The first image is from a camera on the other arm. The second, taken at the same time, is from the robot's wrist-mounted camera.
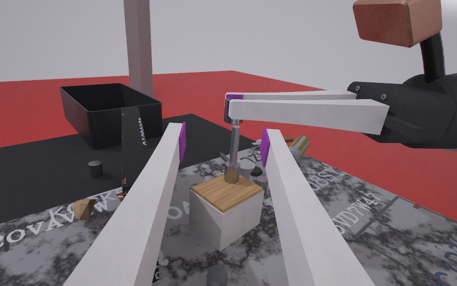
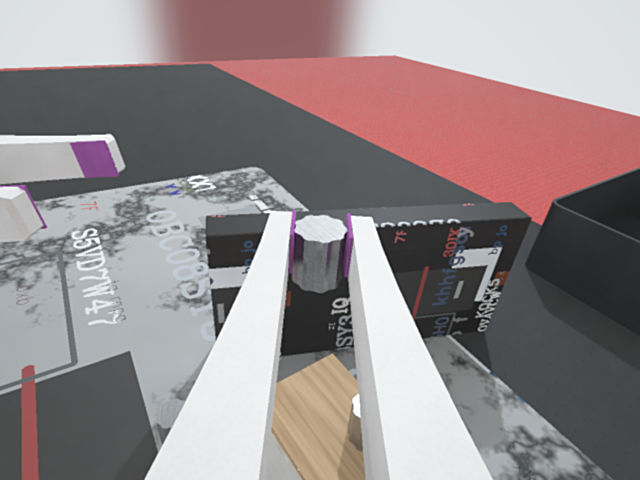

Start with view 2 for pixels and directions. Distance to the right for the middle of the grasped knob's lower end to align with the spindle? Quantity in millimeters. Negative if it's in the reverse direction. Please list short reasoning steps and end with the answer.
Lower end at (316,277), spindle at (391,331)
Gap along the axis ≈ 14.0 mm
Pushed straight on, it lands at (314,309)
Its miss has a component of 79.8 px to the left
Scale that way ≈ 2.98 px/mm
Offset = 79.8 / 2.98 = 26.8 mm
Answer: +26.8

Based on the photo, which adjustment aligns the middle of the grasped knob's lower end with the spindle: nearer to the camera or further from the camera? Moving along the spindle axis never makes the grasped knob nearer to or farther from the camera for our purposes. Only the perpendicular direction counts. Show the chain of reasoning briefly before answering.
View 2: lower end at (316,277), spindle at (391,331)
View 1: lower end at (233,121), spindle at (236,126)
Let g be the gap along the axis, d the offset away from view 2's camera, and s the offset to the right in view 2
s ≈ -26.7 mm
In view 2 it looks 10.2 mm out along the axis: 0.72 g + 0.69 d + 0.09 s = 10.2
In view 1 it looks -2.9 mm across the axis (right is positive): -1.0 d - 0.04 s = -2.9
Solving: g = 13.7 mm, d = 4.0 mm
Answer: nearer

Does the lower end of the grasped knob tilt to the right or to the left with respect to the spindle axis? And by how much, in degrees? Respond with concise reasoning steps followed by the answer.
Lower end at (316,277)
10 mm back along its center line: (318,252)
If it were straight, that would be at (319,252)
The difference has a component of 0.2 px to the left
At about 3.18 px/mm, that's 0.2 / 3.18 = 0.1 mm
Its top leans asin(0.1 / 10) = 1° that way, so its lower end points to the right
Answer: right, 1°
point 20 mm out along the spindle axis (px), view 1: (238,106)
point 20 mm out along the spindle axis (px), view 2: (402,284)
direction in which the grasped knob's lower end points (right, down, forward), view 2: [-0.07, 0.84, 0.54]
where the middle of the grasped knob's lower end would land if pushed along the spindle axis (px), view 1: (232,136)
